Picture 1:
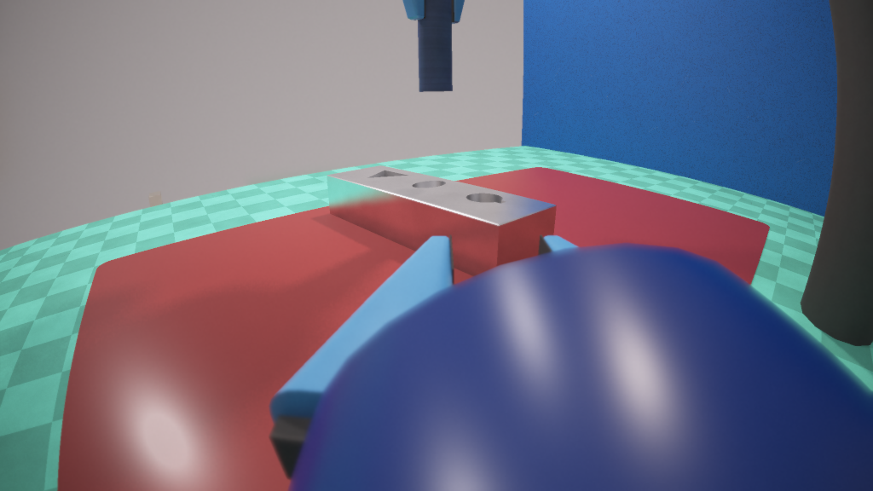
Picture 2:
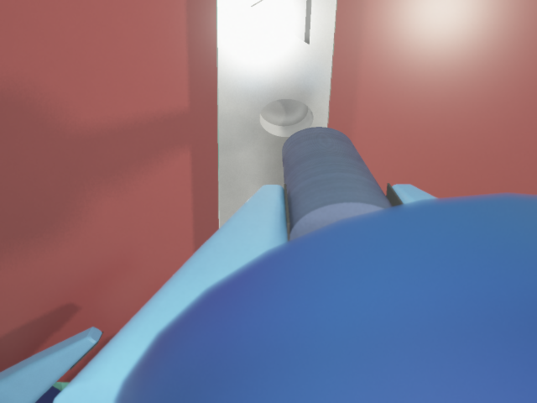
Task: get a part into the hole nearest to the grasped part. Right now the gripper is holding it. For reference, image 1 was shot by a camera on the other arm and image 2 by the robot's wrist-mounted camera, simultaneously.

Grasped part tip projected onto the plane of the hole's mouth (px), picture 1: (436, 182)
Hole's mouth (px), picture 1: (429, 184)
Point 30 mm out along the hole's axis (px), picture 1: (428, 146)
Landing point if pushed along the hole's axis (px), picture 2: (301, 117)

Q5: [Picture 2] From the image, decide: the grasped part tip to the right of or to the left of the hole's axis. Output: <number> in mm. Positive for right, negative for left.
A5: +8.6

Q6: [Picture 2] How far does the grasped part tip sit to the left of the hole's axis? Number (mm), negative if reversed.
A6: -8.6
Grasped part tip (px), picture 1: (436, 91)
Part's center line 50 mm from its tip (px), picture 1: (434, 28)

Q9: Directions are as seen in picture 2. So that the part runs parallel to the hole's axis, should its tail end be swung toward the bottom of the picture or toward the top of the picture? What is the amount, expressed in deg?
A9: Up, 1 degree

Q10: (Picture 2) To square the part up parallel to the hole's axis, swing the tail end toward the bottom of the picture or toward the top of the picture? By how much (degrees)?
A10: Up, 1 degree
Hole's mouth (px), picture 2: (286, 118)
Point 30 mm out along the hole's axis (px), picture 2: (289, 130)

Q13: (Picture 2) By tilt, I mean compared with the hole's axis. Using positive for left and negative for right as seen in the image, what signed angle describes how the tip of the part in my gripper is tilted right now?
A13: -2°

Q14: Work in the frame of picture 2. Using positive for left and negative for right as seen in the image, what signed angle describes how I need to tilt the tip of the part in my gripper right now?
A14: 2°
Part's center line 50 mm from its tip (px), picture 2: (333, 196)
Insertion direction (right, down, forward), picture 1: [0.01, 0.93, 0.37]
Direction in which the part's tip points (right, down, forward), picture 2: [0.01, -0.37, 0.93]
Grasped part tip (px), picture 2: (317, 151)
